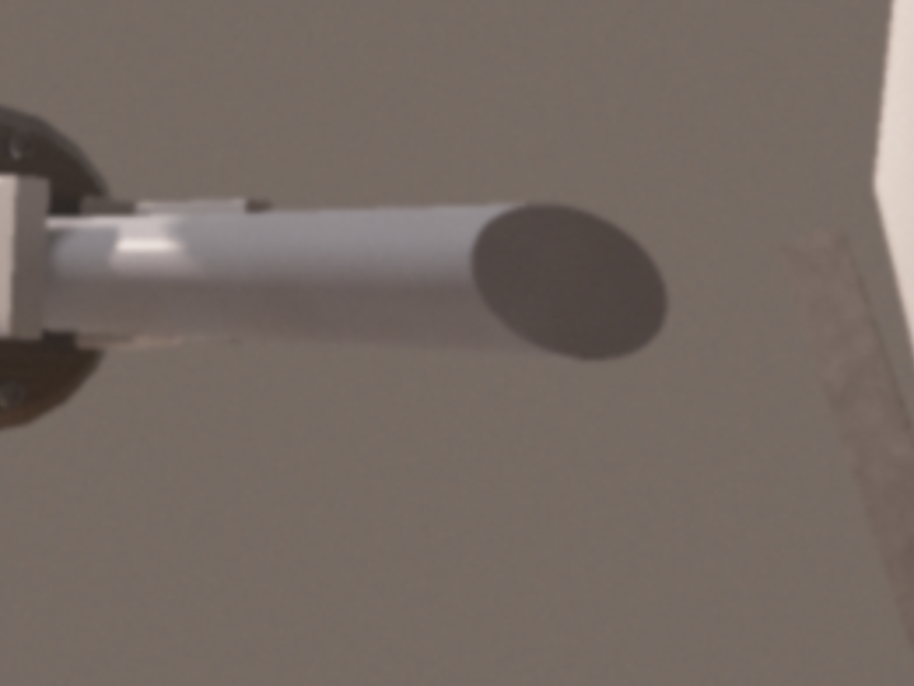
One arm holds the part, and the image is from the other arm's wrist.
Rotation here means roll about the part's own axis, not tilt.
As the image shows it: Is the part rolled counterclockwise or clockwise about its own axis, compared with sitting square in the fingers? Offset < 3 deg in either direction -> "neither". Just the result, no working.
clockwise
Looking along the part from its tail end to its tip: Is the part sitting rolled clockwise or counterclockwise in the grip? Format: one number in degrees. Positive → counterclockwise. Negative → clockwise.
+8.0
